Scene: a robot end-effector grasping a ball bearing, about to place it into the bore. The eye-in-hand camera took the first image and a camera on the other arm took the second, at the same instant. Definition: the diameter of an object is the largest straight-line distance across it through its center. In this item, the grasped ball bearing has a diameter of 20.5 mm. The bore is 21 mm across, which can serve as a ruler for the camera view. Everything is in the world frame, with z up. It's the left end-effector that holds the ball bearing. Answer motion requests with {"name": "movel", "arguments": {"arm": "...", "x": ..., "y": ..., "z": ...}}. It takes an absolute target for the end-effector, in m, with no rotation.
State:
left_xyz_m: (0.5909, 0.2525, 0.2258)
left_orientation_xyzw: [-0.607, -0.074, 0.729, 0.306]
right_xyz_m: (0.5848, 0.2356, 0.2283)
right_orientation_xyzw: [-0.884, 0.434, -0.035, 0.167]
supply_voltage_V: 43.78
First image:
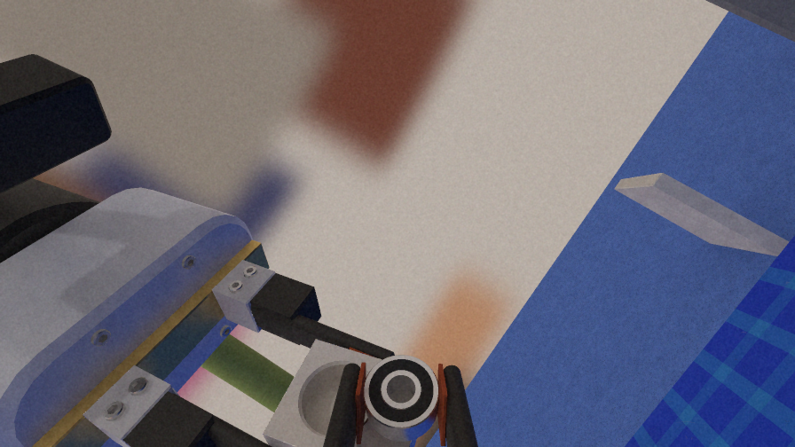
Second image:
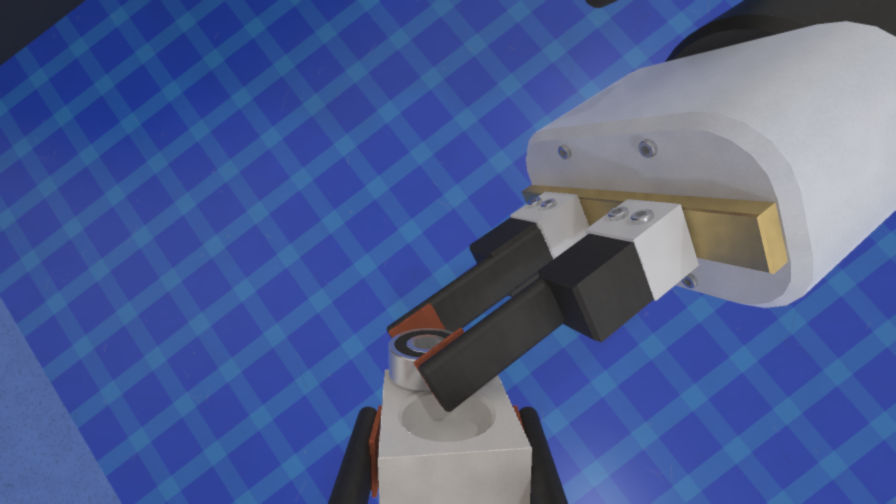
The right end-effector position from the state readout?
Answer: (0.5848, 0.2356, 0.2283)
